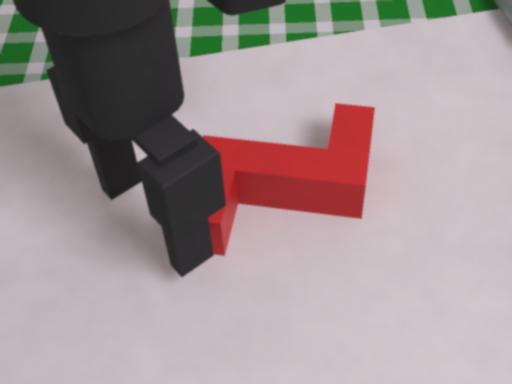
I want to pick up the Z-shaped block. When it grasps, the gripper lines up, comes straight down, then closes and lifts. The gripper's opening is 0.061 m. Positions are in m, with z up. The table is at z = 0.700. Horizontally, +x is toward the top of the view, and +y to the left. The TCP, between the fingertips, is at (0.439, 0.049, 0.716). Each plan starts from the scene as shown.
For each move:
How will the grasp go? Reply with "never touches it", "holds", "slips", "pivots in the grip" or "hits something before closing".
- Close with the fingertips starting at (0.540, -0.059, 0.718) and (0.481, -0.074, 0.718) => hits something before closing
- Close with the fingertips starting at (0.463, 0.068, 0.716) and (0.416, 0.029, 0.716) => slips
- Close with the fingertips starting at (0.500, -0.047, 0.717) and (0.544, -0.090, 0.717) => slips
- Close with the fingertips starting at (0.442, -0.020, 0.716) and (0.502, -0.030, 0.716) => holds
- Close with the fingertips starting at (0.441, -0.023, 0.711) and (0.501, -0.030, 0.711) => holds
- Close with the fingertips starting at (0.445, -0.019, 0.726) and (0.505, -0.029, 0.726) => holds
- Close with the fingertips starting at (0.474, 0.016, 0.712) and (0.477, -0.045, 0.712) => hits something before closing
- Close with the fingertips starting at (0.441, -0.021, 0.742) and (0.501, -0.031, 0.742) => never touches it
